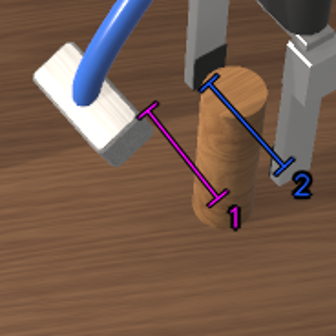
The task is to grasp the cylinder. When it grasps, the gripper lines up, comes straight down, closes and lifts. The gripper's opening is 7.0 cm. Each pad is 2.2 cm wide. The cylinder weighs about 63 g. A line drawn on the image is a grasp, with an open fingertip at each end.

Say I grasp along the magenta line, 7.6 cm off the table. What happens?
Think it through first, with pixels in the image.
Open fingertips: [147, 110] and [218, 198]
Way in: clear.
Between the pads: nothing. They close 0.5 cm to the side of it.
Answer: The fingers miss it, and close on air.
